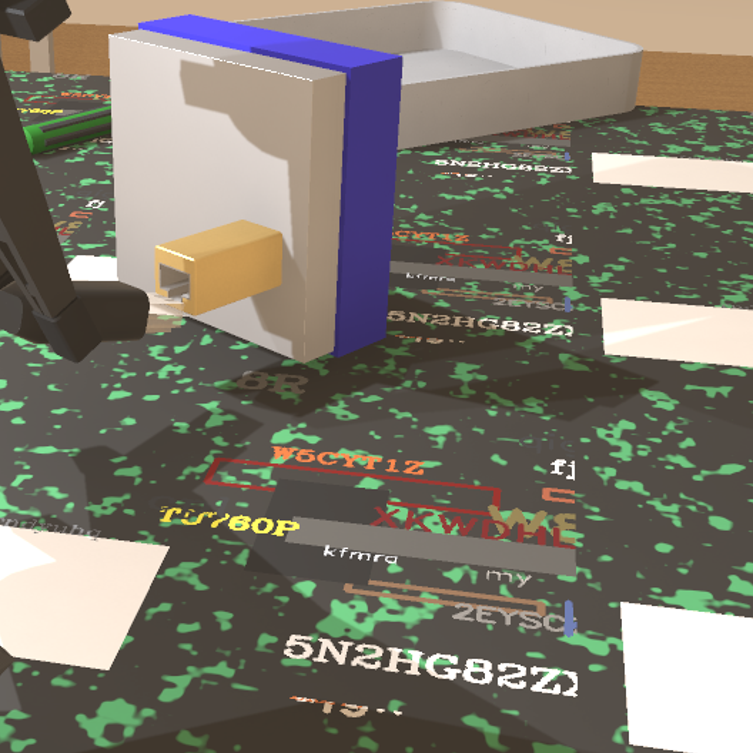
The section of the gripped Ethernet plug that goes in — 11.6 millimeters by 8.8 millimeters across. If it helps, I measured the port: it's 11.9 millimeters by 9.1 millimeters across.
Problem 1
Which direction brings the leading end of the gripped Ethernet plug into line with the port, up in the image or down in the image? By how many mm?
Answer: 7 mm up
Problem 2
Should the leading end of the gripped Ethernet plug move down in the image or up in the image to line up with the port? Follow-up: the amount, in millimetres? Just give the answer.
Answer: 7 mm up
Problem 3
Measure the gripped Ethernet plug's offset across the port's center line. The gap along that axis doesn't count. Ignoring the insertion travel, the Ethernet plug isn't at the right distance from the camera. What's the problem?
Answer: It's too close to the camera.
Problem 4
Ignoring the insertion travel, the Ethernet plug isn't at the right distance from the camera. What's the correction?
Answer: Move it farther from the camera.
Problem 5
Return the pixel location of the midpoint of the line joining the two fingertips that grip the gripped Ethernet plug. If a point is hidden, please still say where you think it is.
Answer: [45, 332]
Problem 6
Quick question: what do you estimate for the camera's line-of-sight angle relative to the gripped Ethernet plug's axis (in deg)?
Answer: 46
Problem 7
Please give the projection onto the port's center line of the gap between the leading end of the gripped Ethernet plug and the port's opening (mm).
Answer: 8
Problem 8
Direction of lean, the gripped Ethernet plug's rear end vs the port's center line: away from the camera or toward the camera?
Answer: Toward
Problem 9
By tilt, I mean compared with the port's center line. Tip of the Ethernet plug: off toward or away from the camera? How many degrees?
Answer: Away, 8°
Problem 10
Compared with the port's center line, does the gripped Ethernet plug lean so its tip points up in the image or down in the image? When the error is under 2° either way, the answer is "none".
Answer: Down
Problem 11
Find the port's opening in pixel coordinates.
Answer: [174, 281]
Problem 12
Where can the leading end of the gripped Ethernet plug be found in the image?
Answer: [168, 310]
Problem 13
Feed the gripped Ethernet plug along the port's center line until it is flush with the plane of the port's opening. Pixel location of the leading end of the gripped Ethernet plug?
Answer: [189, 302]
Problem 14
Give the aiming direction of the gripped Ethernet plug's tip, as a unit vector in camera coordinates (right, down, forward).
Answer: [0.68, -0.08, 0.73]
